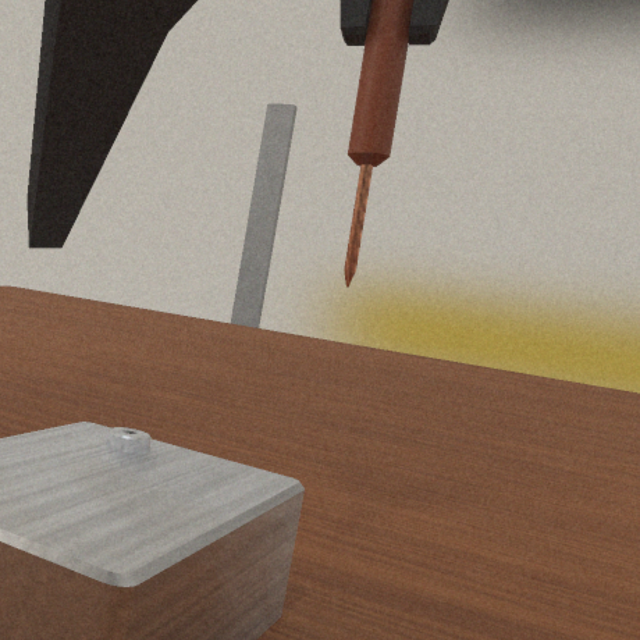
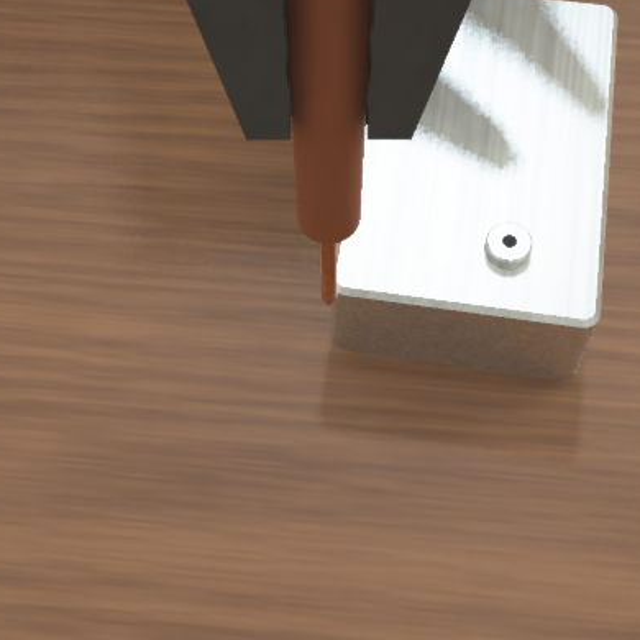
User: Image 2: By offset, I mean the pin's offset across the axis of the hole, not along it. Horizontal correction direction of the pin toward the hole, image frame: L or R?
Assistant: R

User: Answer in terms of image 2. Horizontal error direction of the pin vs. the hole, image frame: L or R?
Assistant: L

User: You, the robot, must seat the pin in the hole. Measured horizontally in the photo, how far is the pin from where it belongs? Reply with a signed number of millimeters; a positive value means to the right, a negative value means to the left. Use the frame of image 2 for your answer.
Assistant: -25.7 mm

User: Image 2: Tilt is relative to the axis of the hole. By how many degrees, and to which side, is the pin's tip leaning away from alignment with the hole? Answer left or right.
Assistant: 2 degrees, left

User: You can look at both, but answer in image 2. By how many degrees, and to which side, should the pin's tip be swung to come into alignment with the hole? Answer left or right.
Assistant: 2 degrees, right

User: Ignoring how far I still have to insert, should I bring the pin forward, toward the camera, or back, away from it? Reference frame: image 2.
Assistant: I should bring it back.

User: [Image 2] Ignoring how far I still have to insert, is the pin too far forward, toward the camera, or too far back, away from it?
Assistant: It's too far forward.
